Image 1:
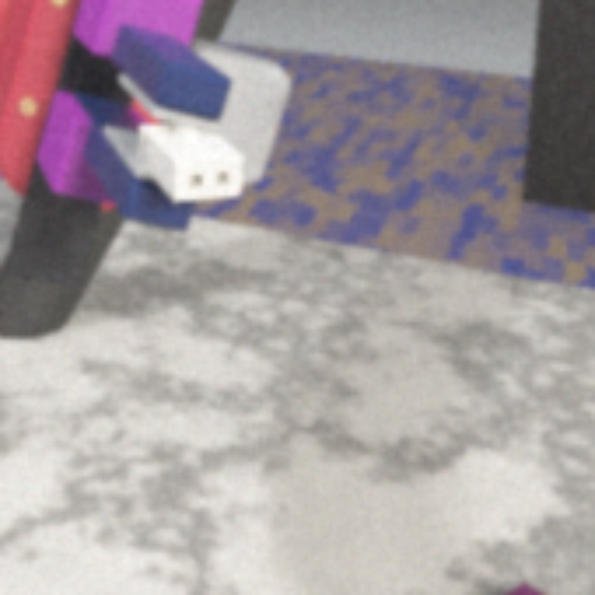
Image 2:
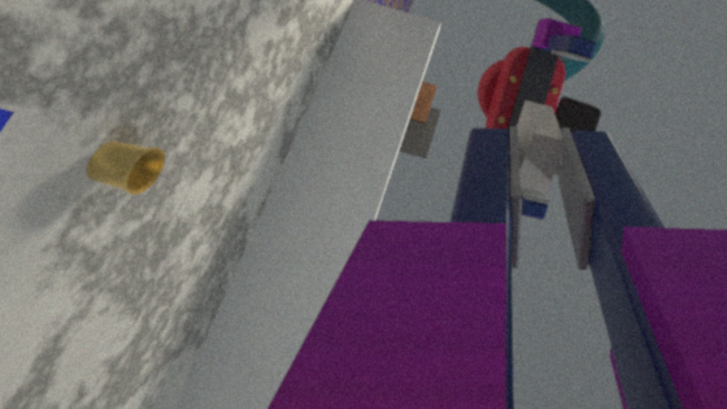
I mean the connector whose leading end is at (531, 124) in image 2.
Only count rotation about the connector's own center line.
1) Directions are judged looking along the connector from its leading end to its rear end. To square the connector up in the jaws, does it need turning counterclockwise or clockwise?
Clockwise
